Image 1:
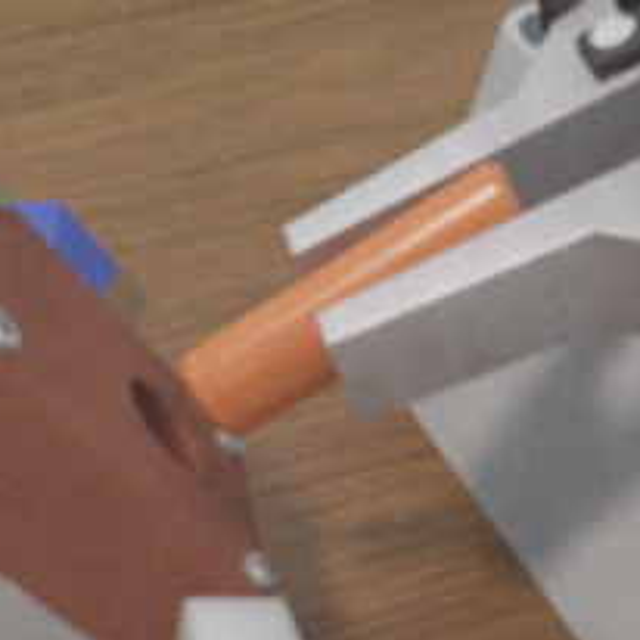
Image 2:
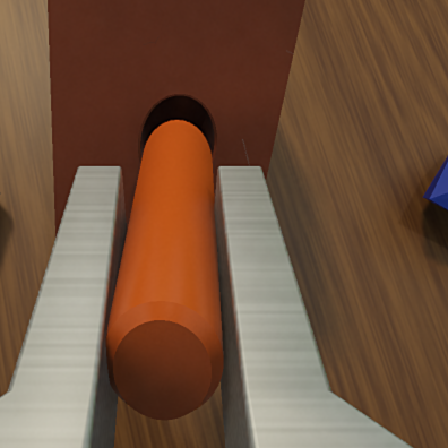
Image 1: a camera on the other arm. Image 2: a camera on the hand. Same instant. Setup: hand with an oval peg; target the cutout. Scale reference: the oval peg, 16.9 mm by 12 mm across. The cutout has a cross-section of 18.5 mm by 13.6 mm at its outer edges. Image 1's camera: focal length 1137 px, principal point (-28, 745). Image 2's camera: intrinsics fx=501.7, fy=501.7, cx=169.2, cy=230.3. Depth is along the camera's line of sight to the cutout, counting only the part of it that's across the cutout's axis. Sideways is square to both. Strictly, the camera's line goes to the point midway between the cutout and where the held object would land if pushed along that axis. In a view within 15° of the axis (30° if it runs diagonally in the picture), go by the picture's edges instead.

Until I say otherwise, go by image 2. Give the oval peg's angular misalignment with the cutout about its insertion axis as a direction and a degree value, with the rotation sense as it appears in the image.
anticlockwise 5 deg

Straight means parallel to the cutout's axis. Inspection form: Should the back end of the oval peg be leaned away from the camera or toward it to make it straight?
The back end should be leaned 2° toward the camera.

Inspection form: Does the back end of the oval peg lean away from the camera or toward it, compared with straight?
The back end leans 2° away from the camera.

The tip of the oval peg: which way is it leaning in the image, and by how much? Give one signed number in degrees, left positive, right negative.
-2°
